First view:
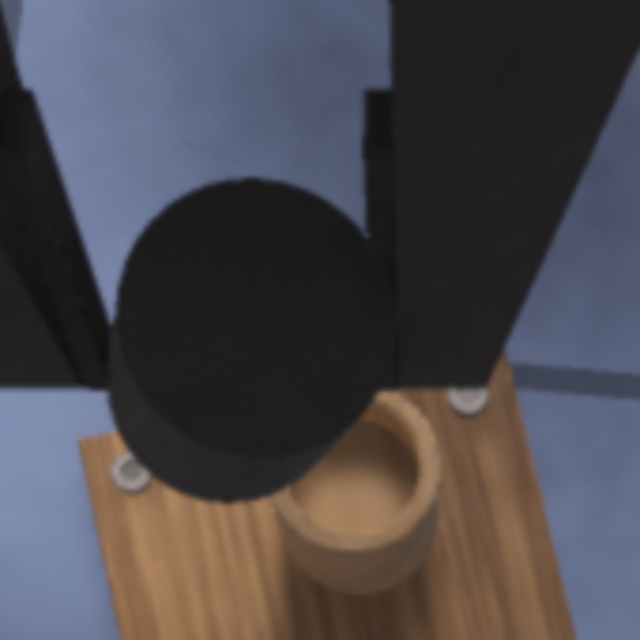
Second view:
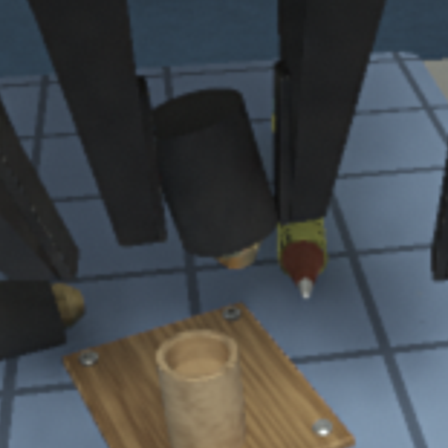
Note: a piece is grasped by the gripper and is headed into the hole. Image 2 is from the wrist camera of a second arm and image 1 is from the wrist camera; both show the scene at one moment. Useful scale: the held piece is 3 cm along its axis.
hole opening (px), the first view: (352, 466)
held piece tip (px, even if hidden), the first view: (218, 402)
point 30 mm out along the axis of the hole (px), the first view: (337, 376)
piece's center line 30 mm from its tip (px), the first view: (258, 318)
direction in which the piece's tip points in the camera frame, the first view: [-0.21, 0.03, 0.98]
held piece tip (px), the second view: (240, 259)
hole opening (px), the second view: (197, 353)
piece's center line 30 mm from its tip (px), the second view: (190, 113)
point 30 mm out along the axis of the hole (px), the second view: (180, 226)
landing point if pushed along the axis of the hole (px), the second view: (247, 345)
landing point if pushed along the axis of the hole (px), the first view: (243, 462)
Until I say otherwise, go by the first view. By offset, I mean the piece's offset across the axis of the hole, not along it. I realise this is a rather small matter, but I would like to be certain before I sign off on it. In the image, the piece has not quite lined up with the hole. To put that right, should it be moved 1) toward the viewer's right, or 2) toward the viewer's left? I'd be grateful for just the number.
1
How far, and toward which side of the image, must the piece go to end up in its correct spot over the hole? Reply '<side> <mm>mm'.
right 11mm
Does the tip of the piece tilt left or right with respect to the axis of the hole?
left
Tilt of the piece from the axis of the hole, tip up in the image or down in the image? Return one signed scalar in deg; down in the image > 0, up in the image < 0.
-5
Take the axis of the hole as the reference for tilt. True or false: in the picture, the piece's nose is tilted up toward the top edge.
True
